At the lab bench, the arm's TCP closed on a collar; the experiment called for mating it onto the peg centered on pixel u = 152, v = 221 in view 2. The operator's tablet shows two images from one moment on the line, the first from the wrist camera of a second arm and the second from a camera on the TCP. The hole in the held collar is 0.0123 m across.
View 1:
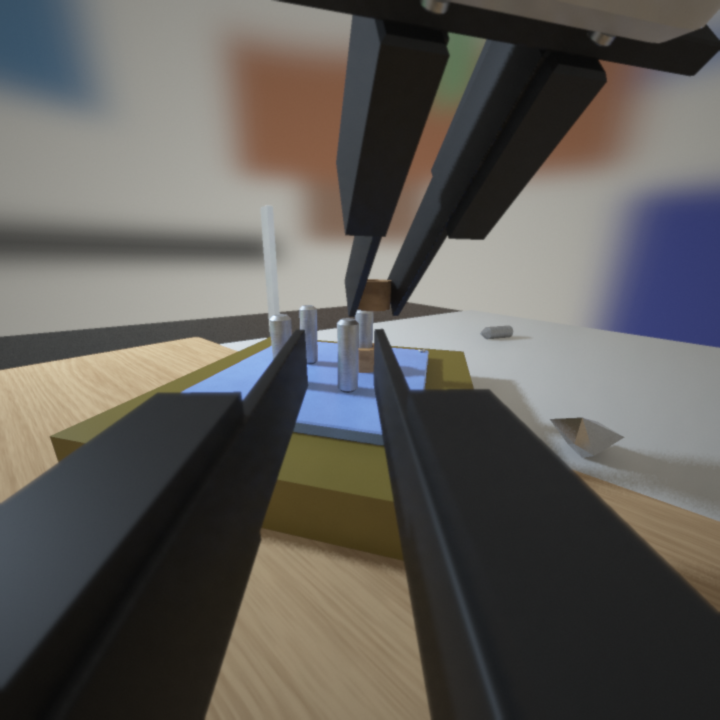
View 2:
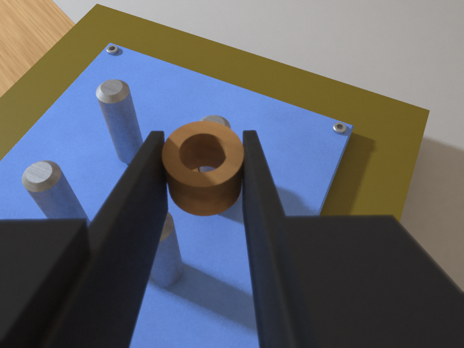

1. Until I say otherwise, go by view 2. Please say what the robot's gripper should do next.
Move the collar 16.4 mm left and 6.5 mm to the near side. Then guide it straight on.

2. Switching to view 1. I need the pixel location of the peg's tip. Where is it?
(348, 319)

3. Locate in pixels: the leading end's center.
(371, 308)

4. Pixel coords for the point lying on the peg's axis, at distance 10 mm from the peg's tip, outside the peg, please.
(348, 300)

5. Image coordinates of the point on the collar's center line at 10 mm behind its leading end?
(371, 290)

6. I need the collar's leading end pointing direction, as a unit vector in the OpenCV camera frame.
[-0.02, 0.95, 0.31]

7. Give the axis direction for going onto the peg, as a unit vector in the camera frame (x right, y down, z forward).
[-0.02, 0.95, 0.31]

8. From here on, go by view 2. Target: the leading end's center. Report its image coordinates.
(205, 184)

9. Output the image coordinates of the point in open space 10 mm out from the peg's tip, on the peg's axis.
(147, 203)

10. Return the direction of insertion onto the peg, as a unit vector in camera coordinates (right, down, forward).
[-0.02, 0.55, 0.84]

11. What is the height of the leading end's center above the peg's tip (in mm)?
4.0

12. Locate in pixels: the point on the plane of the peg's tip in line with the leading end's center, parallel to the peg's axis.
(205, 191)

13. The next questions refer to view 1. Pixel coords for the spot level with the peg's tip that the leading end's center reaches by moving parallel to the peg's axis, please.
(371, 315)

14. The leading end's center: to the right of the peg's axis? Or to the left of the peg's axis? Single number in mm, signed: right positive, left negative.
12.4

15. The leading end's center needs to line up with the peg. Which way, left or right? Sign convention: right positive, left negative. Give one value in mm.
-12.4
